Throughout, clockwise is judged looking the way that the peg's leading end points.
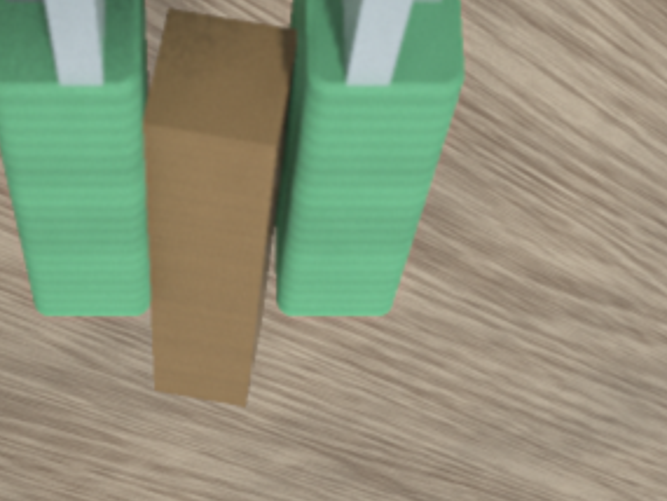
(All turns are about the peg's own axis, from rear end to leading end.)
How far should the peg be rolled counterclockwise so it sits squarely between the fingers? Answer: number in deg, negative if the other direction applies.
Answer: +11
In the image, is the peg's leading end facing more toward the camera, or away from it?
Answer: Away
